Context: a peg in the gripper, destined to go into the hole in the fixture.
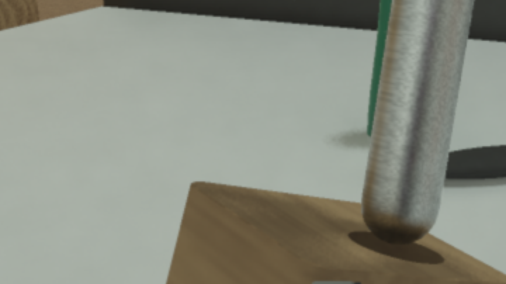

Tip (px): (394, 242)
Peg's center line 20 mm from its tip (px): (410, 140)
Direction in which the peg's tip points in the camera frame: [-0.17, 0.98, 0.12]
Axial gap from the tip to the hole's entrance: 0.3 mm
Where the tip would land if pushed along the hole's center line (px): (393, 244)
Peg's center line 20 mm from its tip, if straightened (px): (421, 143)
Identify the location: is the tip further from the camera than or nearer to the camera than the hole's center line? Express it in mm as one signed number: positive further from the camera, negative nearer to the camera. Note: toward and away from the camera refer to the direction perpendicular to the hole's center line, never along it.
1.8
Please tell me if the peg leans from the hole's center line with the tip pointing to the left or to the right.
Right
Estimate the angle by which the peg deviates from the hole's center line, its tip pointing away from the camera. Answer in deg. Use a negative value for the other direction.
-1
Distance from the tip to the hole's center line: 1.9 mm
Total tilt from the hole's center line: 6°
